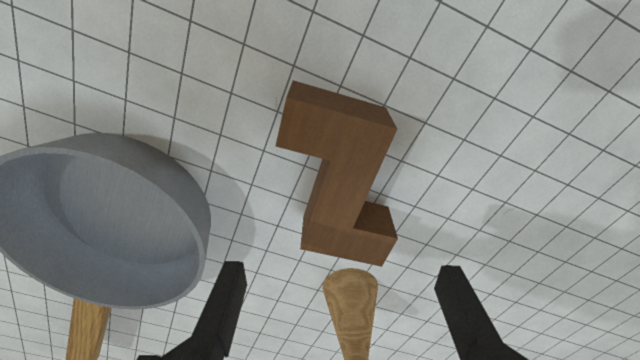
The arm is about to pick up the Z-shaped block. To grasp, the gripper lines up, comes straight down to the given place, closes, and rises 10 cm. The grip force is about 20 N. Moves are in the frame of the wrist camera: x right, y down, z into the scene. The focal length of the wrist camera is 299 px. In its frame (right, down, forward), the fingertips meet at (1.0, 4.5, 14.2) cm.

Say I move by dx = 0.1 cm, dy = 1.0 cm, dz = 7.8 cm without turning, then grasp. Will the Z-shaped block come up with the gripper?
No.

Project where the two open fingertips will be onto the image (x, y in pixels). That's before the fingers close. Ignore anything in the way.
(272, 254) and (396, 256)

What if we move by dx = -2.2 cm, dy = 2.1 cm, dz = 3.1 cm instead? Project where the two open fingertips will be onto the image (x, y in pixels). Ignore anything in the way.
(221, 293) and (378, 296)

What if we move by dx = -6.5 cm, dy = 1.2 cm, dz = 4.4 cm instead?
(159, 271) and (304, 274)

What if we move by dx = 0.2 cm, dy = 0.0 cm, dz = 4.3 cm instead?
(266, 251) and (413, 254)
